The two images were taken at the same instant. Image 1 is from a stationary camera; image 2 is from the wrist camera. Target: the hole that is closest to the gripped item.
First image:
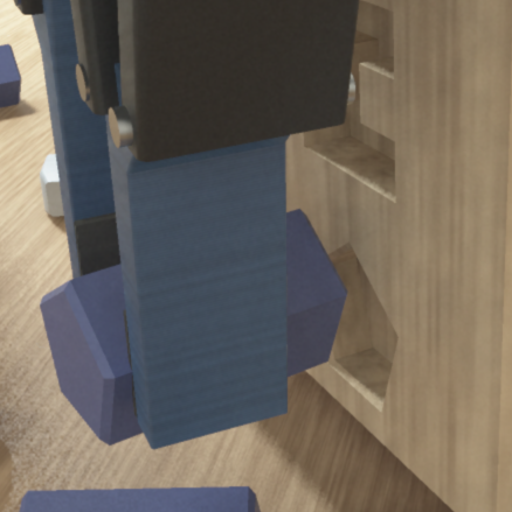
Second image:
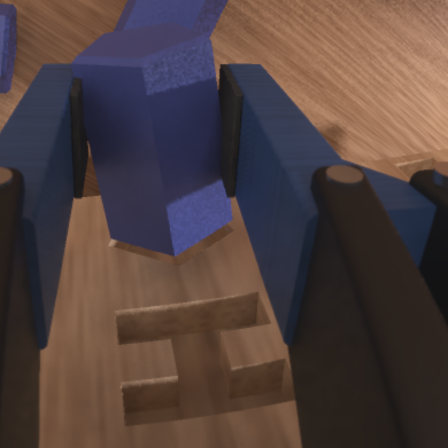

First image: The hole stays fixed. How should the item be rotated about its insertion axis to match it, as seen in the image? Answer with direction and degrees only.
counterclockwise 4.2 degrees
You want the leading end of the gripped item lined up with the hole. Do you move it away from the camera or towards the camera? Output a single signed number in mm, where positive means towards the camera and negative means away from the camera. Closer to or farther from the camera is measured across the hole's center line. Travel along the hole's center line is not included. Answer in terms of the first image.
-6.8
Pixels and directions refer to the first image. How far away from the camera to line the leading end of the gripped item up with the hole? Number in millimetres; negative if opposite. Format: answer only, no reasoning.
6.8
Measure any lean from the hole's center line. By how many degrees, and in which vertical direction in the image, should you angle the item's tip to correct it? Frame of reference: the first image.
2.9° down
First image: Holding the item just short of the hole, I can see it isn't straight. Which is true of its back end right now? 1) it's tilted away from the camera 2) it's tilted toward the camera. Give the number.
2
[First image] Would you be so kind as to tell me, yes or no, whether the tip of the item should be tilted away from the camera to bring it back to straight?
No
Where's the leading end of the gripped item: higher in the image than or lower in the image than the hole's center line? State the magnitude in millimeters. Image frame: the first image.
higher, 9.6 mm
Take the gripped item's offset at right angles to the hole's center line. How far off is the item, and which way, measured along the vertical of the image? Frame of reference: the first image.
9.6 mm toward the top
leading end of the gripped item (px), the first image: (306,280)
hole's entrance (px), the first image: (351,324)
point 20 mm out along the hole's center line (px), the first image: (251,355)
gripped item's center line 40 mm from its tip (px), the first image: (91,354)
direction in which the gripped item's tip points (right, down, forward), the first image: [0.85, -0.28, 0.45]
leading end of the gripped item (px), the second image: (171,223)
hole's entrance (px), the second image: (169,227)
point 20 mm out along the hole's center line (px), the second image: (165,157)
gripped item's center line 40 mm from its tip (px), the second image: (142,55)
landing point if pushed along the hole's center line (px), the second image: (172,254)
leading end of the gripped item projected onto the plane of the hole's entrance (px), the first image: (352,267)
